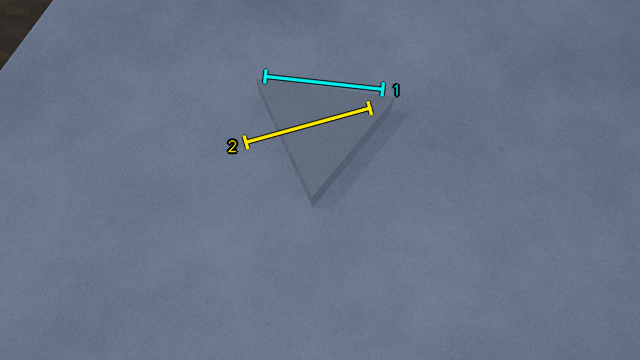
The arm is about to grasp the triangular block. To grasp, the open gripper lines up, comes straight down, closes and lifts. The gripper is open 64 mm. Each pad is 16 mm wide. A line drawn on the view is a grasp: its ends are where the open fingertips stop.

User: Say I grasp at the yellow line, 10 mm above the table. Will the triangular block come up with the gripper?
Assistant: No
